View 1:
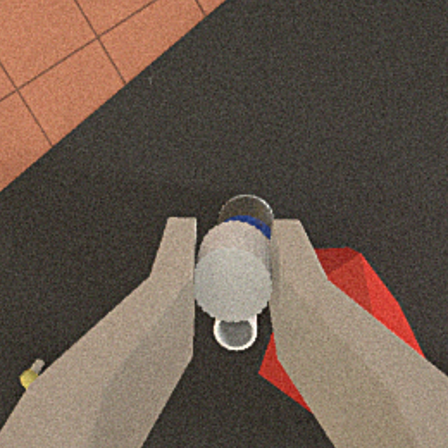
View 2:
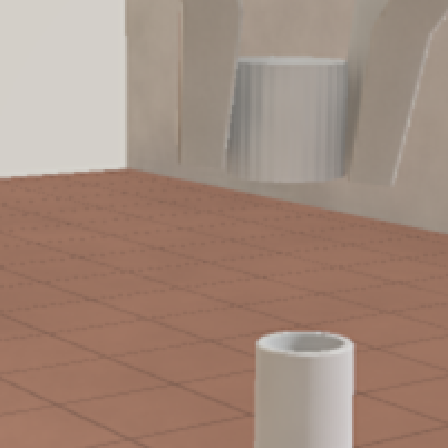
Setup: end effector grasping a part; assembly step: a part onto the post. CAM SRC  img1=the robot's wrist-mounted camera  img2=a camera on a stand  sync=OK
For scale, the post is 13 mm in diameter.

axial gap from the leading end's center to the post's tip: 18.4 mm
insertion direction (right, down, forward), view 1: [0.13, -0.20, 0.97]
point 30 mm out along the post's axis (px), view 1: (228, 396)
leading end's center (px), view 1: (235, 254)
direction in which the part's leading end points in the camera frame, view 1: [0.13, -0.21, 0.97]
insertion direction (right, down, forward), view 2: [-0.02, 0.99, 0.16]
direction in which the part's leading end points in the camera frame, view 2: [-0.02, 0.98, 0.18]
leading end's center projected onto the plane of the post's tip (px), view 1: (238, 229)
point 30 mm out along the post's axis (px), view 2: (308, 116)

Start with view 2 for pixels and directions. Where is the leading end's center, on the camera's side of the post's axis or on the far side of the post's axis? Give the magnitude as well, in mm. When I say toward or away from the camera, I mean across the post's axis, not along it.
far side, 32.0 mm

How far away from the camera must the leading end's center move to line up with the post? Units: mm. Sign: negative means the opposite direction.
-32.0
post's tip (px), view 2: (305, 342)
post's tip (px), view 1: (234, 331)
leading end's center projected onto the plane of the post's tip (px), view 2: (284, 292)
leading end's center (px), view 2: (285, 173)
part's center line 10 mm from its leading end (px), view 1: (233, 271)

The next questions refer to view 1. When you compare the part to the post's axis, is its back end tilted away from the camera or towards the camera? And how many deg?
away, 0.9°
